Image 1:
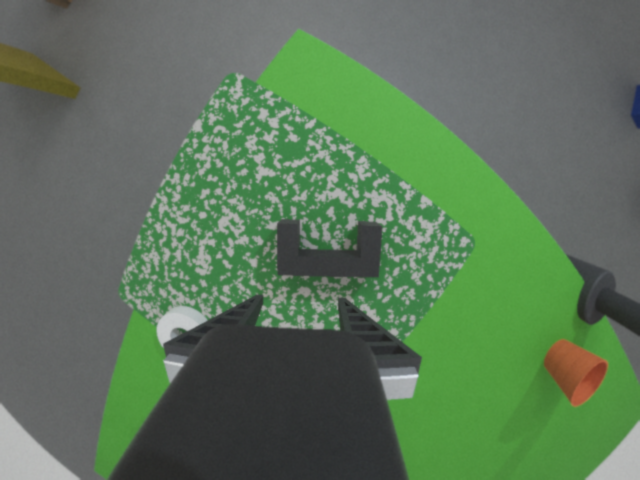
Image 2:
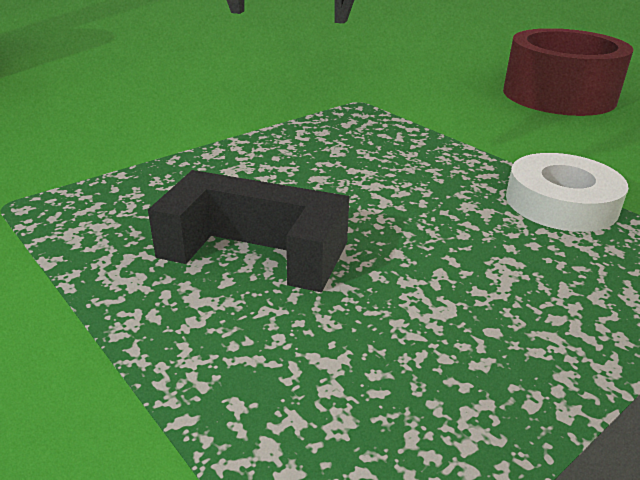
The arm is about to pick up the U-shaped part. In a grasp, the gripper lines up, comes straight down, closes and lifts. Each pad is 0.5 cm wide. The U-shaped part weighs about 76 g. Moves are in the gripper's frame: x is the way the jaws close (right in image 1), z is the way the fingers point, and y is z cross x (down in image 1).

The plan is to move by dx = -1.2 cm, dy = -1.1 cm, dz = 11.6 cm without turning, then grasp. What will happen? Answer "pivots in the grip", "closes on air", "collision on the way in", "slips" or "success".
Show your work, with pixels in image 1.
Open fingertips: (273, 240) and (318, 242)
Their height above the table: 0.8 cm
Way in: clear.
The fingers overlap it by 2.2 cm from their tips.
Width at the pads: 1.8 cm
Once gripped, the pads press on it head-on.
Weight: about 76 g
Center of mass: (328, 253), 3.9 cm horizontally from the middle of where it's gripped
The pads can hold that.
Answer: success
